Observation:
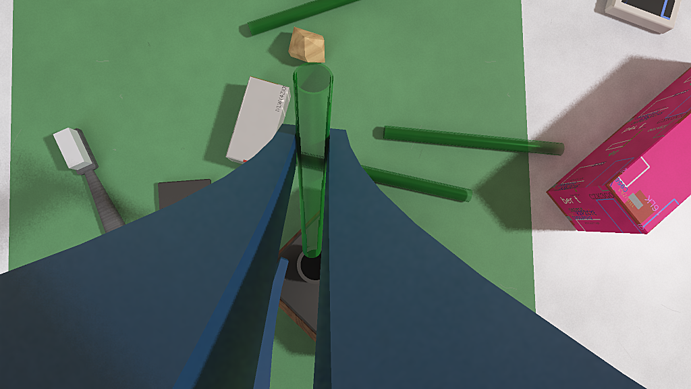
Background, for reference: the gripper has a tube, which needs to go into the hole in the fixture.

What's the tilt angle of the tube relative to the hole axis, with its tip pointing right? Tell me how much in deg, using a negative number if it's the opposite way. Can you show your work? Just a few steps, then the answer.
Tip at (311, 249)
50 mm back along its center line: (312, 202)
If it were straight, that would be at (327, 242)
The difference has a component of 14.6 px left
At about 3.09 px/mm, that's 14.6 / 3.09 = 4.7 mm
Its back end leans asin(4.7 / 50) = 5° that way, so its tip points right
Final answer: 5
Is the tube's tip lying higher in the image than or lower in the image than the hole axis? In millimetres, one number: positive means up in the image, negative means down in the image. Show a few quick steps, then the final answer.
Tip at (311, 249), hole at (315, 264)
Gap along the axis ≈ 25.0 mm
Pushed straight in, it lands at (306, 251)
Its miss has a component of 13.7 px up in the image
Scale that way ≈ 2.09 px/mm
Offset = 13.7 / 2.09 = 6.6 mm
Final answer: 6.6
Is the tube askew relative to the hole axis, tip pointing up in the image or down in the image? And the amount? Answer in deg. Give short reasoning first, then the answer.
Tip at (311, 249)
50 mm back along its center line: (312, 202)
If it were straight, that would be at (327, 242)
The difference has a component of 40.5 px up in the image
At about 3.1 px/mm, that's 40.5 / 3.1 = 13.1 mm
Its back end leans asin(13.1 / 50) = 15° that way, so its tip points down in the image
Final answer: 15 degrees down
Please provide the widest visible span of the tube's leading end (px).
19
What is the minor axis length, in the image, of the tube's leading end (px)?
18
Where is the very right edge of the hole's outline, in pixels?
(330, 264)
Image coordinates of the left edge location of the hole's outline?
(300, 264)
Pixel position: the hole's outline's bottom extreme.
(315, 280)
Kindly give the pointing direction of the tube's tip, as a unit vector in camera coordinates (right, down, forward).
[-0.07, 0.41, 0.91]
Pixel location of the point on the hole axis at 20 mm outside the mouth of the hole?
(320, 264)
